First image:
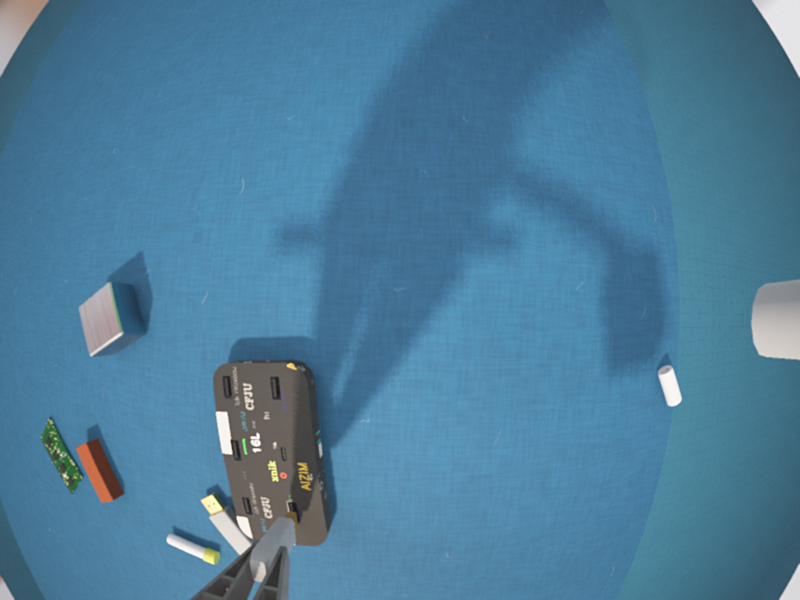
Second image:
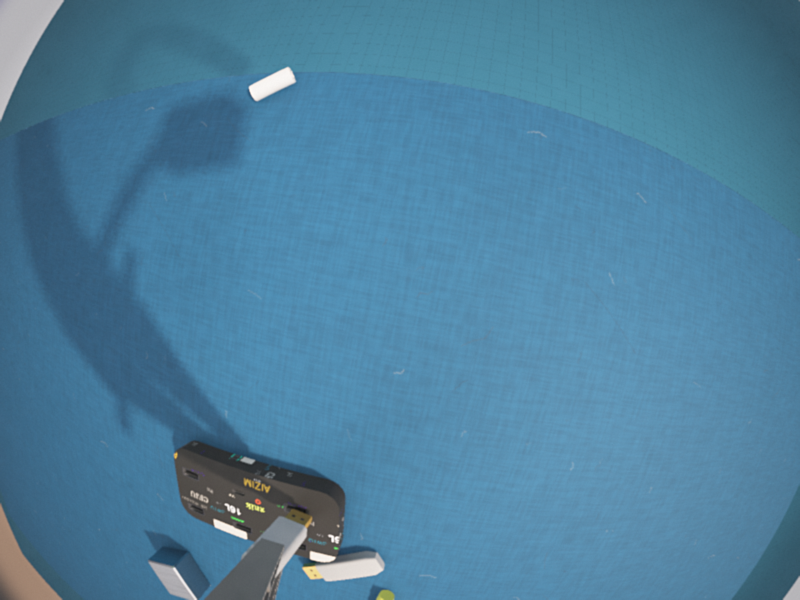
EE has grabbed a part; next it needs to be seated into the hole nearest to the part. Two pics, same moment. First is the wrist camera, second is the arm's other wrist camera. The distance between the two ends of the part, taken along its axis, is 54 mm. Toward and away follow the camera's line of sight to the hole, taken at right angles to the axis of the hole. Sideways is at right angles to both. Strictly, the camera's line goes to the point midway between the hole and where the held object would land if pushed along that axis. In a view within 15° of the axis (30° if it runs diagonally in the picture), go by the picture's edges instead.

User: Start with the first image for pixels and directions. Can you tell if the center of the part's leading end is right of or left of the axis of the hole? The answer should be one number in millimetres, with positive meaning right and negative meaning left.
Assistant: 2.5
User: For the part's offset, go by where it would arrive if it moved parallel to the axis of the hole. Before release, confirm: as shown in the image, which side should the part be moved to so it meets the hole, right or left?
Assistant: Left
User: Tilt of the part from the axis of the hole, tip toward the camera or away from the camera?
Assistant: Away
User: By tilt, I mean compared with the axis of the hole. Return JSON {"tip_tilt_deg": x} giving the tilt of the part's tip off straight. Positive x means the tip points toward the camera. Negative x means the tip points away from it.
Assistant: {"tip_tilt_deg": -5.2}
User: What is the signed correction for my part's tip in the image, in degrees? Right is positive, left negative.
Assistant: -2.8°
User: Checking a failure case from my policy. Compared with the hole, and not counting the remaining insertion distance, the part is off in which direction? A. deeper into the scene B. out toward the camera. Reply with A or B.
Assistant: A
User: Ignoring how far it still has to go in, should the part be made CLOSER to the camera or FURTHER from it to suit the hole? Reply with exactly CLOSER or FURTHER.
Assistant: CLOSER
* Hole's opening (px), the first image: (293, 511)
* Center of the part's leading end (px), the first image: (293, 520)
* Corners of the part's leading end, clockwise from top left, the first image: (288, 511), (296, 512), (297, 529), (290, 528)
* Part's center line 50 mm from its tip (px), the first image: (261, 567)
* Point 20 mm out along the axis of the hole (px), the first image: (282, 530)
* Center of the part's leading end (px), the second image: (302, 515)
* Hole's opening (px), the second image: (295, 510)
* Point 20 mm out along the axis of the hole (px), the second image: (281, 530)
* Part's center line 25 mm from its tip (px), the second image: (281, 540)
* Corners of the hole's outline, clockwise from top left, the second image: (284, 504), (305, 509), (305, 516), (284, 510)
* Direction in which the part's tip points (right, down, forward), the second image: [0.18, 0.01, 0.98]
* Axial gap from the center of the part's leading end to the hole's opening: 2.5 mm
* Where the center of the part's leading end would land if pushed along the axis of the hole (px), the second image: (303, 512)
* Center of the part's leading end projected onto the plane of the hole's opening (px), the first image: (294, 518)
